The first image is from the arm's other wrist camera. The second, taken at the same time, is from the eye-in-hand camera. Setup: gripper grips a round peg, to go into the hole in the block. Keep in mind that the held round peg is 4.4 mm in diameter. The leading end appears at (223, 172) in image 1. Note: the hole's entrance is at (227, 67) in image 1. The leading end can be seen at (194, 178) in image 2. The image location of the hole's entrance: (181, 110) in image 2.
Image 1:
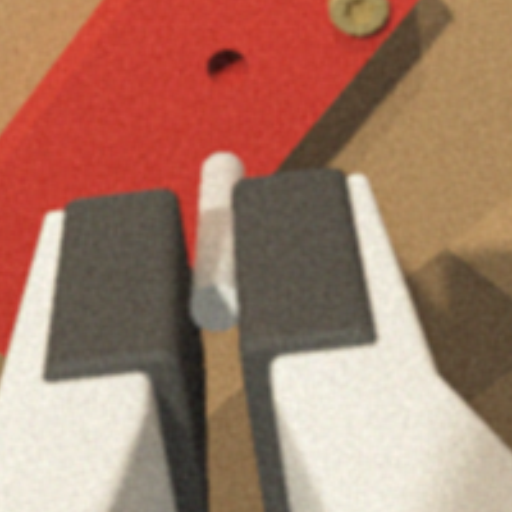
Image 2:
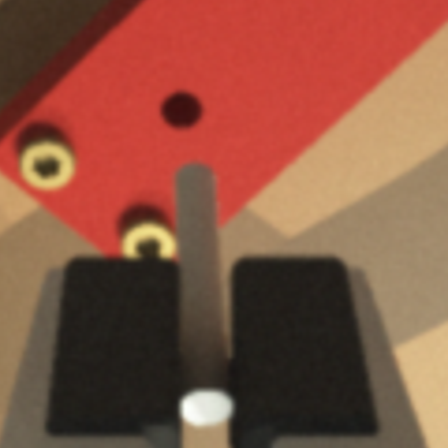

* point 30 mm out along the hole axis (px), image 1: (236, 224)
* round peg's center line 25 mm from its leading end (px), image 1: (217, 286)
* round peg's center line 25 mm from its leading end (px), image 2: (205, 372)
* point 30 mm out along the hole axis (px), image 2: (184, 259)
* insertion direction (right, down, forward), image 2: [-0.01, -0.35, 0.94]
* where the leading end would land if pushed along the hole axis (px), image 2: (192, 95)
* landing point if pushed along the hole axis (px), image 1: (219, 83)

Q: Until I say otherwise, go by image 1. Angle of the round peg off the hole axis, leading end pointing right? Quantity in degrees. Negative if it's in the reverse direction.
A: +2

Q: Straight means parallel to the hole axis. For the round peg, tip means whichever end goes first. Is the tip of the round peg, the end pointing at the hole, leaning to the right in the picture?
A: Yes

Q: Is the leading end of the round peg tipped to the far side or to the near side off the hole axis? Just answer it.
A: far side

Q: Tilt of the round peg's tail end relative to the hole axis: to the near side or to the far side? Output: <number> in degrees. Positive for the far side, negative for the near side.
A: -11

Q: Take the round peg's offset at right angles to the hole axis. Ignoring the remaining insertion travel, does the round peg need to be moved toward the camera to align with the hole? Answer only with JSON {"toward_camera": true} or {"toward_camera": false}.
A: {"toward_camera": true}

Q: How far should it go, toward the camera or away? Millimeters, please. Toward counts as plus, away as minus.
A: +2 mm
